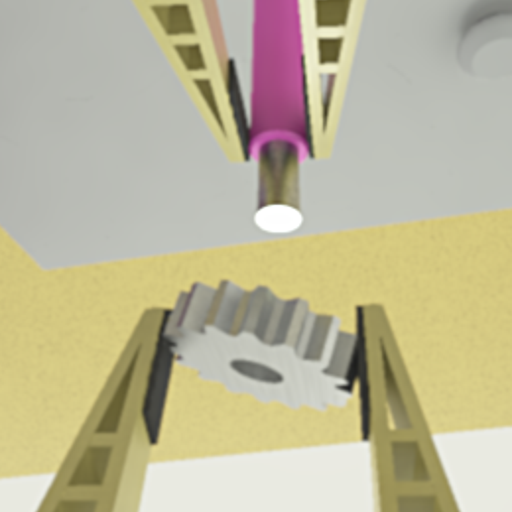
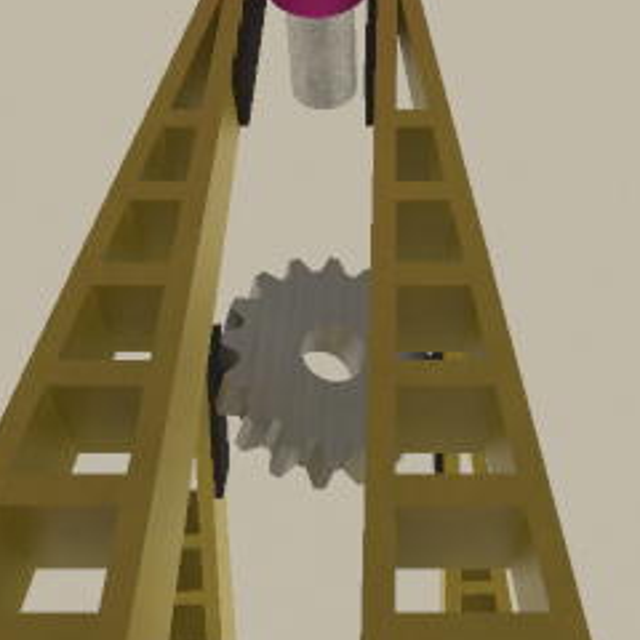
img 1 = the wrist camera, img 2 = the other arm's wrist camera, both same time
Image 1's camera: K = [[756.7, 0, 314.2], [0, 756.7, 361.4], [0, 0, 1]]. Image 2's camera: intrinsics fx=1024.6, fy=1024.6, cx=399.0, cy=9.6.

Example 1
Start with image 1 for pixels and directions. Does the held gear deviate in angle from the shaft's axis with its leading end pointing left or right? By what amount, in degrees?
16 deg right
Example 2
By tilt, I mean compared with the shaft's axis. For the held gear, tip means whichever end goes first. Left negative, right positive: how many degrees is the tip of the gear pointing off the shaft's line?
16°
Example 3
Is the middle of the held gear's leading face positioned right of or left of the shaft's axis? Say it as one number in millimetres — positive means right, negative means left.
-1
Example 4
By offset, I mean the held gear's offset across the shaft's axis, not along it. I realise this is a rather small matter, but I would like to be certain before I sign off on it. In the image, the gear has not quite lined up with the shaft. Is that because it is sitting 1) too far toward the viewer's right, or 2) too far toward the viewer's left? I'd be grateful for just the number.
2
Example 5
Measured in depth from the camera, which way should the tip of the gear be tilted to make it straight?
Away from the camera
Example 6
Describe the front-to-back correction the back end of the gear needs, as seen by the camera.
Leaning toward the camera
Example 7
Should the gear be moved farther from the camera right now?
Yes
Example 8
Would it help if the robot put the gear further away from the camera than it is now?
Yes
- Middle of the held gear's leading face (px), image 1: (270, 329)
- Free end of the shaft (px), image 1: (278, 219)
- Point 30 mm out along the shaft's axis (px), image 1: (277, 357)
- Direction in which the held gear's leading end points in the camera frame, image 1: [0.27, -0.90, 0.34]
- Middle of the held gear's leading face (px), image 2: (333, 351)
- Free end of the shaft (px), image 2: (324, 86)
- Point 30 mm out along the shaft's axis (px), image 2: (333, 233)
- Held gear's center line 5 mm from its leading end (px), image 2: (324, 370)
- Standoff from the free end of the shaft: 33 mm
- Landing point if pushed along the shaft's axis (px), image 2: (322, 192)
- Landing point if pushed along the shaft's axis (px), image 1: (272, 162)
